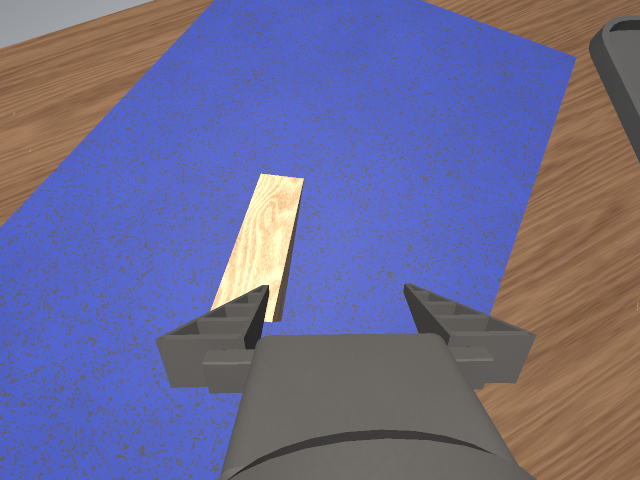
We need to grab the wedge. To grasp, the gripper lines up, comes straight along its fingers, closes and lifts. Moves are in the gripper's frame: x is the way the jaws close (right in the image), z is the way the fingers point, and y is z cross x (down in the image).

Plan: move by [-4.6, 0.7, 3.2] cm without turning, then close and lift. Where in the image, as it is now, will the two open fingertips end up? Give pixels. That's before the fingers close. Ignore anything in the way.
[204, 269] and [313, 268]

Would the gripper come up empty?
No.
